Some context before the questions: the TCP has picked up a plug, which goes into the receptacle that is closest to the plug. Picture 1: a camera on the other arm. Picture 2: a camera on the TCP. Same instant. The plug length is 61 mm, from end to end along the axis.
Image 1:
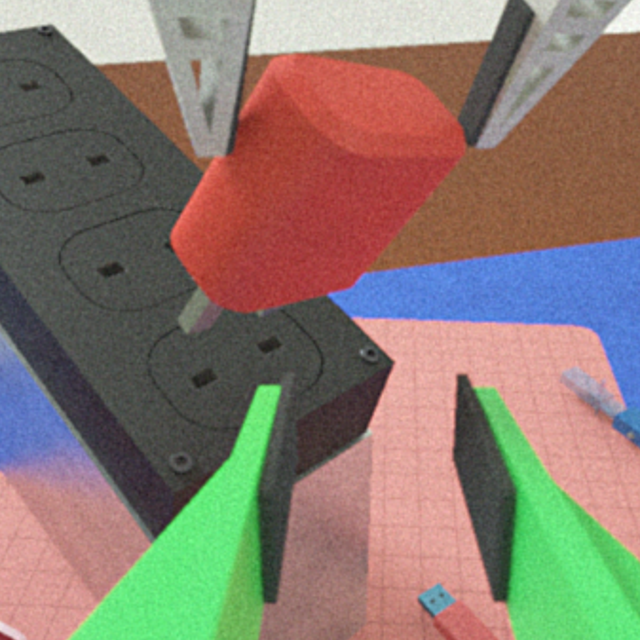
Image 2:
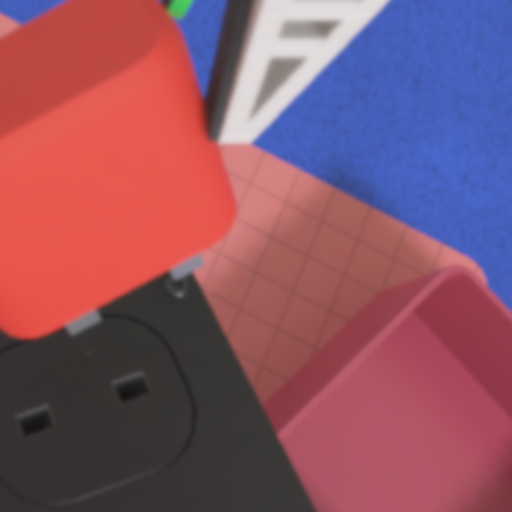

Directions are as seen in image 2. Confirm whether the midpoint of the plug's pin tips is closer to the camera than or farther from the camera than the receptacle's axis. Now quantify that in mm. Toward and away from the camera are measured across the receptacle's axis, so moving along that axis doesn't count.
12.3 mm farther
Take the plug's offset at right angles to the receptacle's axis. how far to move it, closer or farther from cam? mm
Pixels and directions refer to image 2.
closer, 12.3 mm
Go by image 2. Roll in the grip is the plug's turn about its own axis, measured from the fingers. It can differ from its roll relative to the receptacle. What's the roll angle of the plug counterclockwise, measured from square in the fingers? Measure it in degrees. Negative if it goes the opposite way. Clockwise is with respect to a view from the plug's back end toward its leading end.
20
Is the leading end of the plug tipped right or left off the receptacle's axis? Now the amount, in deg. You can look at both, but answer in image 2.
22° right
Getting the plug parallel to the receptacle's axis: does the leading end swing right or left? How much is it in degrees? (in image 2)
22° left
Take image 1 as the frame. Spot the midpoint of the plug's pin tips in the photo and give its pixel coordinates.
(229, 317)
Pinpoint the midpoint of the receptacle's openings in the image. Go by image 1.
(238, 360)
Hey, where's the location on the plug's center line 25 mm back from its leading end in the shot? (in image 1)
(284, 240)
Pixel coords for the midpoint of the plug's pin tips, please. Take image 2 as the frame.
(134, 293)
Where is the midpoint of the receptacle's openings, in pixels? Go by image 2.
(84, 404)
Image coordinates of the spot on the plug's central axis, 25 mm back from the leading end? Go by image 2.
(94, 222)
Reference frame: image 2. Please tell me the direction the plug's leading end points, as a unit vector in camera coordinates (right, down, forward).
[0.35, 0.56, 0.75]
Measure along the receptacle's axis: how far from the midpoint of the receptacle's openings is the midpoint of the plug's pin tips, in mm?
31.0 mm
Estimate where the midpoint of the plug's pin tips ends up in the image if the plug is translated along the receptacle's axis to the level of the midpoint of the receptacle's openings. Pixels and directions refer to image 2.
(119, 357)
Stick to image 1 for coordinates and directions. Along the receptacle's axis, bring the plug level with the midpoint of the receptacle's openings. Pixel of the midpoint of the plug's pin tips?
(219, 397)
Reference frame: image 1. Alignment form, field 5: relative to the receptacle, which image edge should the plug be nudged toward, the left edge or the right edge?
Right edge
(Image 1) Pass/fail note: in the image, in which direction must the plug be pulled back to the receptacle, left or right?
Right
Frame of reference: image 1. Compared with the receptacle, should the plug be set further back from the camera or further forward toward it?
Further back
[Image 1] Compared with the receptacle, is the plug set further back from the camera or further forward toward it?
Further forward
